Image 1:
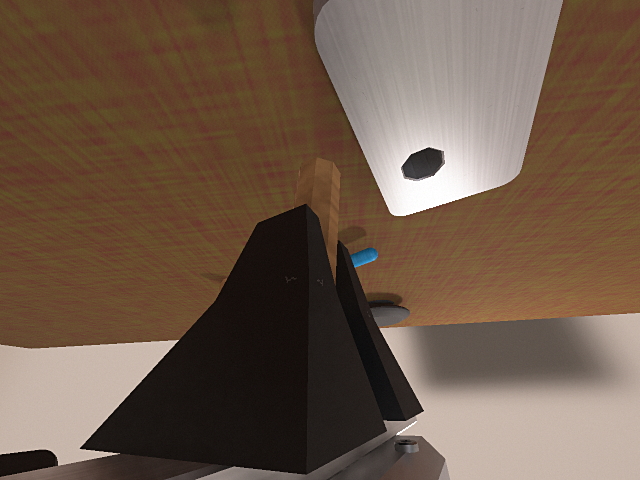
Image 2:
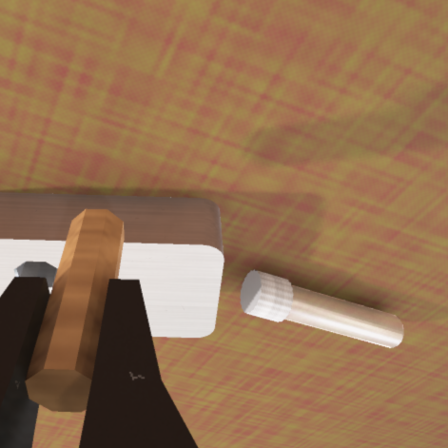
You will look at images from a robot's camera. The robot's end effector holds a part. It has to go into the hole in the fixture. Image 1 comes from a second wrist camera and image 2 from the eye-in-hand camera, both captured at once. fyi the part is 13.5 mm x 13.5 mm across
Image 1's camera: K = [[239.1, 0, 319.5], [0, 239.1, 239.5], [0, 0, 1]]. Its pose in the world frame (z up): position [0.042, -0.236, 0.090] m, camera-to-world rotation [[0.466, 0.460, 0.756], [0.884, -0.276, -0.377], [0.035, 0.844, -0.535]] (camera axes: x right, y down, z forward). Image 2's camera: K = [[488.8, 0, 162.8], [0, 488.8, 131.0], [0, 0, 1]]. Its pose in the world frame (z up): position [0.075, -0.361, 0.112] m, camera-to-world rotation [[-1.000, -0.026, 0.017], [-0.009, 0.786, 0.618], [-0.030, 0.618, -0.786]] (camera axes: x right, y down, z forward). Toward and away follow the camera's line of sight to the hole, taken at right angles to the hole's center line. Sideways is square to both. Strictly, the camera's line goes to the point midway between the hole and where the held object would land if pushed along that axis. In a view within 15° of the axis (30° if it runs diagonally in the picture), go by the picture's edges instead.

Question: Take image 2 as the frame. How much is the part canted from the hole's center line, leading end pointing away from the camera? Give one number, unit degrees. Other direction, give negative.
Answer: 7
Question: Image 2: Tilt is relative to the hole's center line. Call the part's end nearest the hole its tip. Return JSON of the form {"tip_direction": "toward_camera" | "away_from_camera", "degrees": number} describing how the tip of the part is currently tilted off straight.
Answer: {"tip_direction": "away_from_camera", "degrees": 7}
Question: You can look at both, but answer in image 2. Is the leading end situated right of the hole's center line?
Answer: yes
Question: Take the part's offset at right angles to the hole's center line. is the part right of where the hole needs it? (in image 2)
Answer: yes
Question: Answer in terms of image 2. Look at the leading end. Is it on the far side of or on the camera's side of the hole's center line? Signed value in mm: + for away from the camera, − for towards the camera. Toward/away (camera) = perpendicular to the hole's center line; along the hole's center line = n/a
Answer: -37.5
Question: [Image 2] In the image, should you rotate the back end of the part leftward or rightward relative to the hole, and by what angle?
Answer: Rightward, 2°
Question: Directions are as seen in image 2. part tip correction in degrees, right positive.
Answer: -2
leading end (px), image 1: (319, 173)
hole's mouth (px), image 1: (422, 165)
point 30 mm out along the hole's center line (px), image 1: (448, 230)
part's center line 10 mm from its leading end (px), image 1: (316, 196)
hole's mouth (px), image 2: (39, 276)
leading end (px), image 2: (98, 229)
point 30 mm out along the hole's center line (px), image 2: (13, 370)
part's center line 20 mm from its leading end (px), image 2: (85, 288)
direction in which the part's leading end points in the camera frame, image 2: [0.04, -0.51, 0.86]
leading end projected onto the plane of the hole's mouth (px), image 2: (102, 206)
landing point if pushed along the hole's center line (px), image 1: (318, 158)
